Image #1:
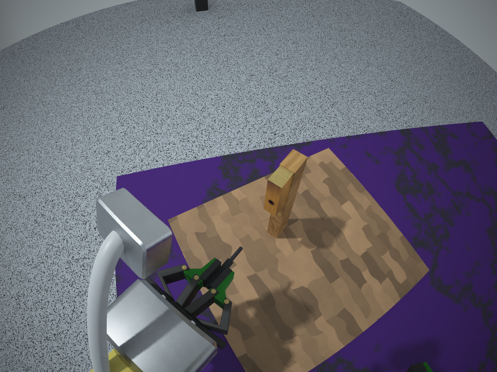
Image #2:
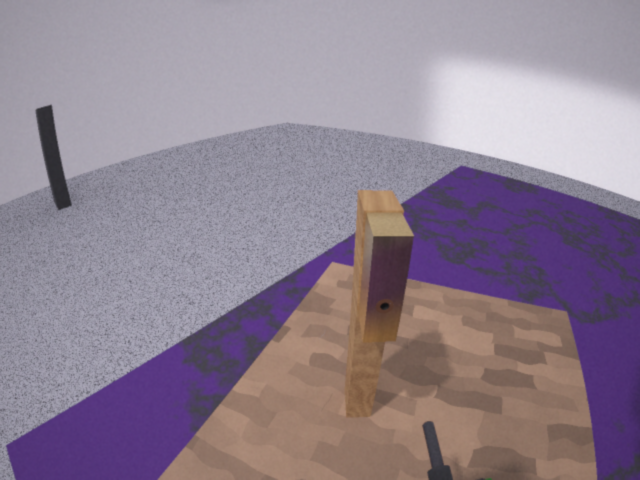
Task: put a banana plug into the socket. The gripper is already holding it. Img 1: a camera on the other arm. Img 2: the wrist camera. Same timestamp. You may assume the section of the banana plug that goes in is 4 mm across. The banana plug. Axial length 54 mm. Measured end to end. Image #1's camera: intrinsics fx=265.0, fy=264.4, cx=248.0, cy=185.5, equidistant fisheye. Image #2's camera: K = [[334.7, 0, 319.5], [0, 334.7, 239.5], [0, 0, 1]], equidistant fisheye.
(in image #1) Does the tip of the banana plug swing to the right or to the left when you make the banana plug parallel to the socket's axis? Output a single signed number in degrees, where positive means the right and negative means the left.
0

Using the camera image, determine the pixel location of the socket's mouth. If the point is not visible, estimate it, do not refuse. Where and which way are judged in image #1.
(271, 202)

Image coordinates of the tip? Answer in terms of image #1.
(241, 247)

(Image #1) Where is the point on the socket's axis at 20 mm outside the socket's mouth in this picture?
(260, 215)

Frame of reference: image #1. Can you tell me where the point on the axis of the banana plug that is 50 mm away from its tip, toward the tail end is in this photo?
(209, 284)

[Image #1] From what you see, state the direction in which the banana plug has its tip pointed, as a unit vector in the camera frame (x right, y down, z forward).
[0.60, -0.65, 0.46]

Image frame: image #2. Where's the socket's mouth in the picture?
(384, 306)

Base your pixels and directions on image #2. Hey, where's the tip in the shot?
(427, 422)

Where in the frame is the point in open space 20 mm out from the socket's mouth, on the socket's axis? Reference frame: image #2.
(392, 336)

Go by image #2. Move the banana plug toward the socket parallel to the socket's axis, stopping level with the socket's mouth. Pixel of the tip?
(397, 309)

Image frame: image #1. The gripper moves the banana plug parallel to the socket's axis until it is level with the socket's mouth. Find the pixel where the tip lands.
(275, 206)
